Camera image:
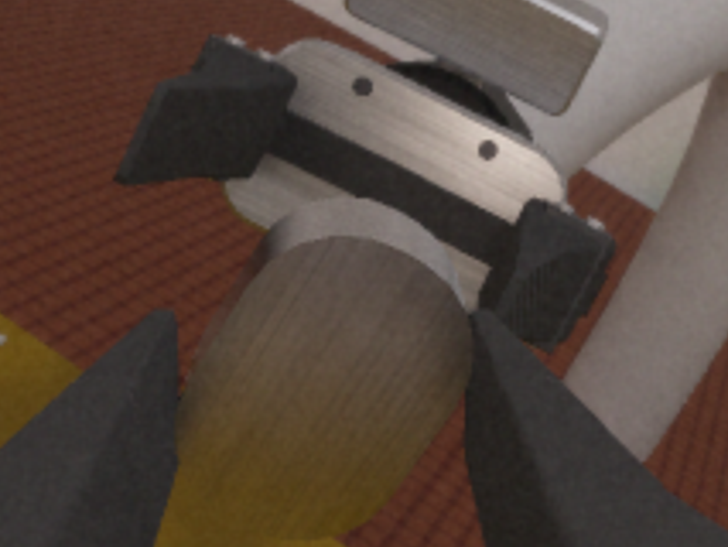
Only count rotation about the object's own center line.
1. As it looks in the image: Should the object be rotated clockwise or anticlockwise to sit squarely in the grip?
Anticlockwise

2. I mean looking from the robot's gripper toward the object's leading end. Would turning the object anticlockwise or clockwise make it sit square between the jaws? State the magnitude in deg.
Anticlockwise, 32°

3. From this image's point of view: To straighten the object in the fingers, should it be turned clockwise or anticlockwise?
Anticlockwise
